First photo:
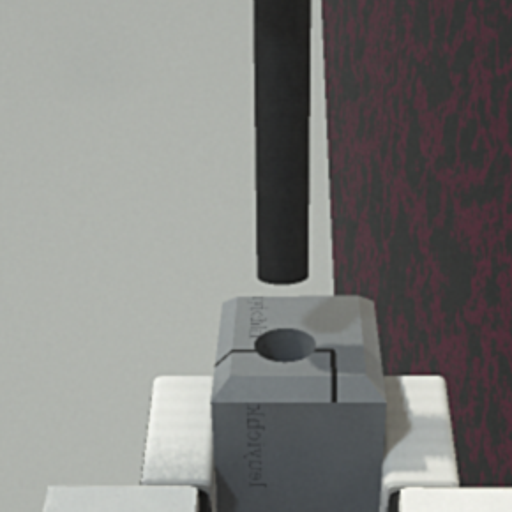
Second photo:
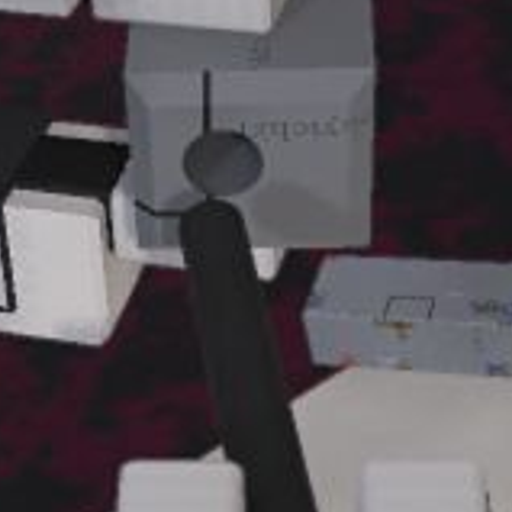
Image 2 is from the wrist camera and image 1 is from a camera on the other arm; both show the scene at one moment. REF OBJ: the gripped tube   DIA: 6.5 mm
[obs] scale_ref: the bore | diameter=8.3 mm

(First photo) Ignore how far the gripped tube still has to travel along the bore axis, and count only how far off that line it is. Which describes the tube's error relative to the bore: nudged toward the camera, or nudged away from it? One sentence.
It's nudged toward the camera.

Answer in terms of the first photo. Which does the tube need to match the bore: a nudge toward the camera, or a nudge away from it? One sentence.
It needs a nudge away from the camera.

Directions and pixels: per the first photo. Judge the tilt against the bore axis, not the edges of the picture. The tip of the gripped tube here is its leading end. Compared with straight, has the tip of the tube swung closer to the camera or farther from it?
closer

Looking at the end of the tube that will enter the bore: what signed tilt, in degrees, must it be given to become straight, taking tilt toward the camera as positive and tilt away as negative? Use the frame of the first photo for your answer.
-9.8°

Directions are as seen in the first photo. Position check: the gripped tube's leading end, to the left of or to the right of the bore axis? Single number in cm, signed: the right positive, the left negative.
0.0

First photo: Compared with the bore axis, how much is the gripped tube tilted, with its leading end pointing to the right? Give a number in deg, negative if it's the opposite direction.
-0.5
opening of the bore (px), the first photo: (285, 344)
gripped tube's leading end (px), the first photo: (282, 276)
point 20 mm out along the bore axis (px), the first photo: (283, 206)
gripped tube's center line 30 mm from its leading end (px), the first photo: (282, 24)
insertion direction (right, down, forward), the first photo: [0.05, 0.82, 0.57]
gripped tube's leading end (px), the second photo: (211, 226)
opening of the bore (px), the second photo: (222, 163)
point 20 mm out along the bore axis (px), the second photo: (216, 287)
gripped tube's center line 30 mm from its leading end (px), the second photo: (259, 437)
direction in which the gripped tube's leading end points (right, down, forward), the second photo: [-0.07, -0.67, 0.74]
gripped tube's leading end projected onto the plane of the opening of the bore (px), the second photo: (214, 162)
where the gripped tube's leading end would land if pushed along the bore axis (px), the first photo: (283, 348)
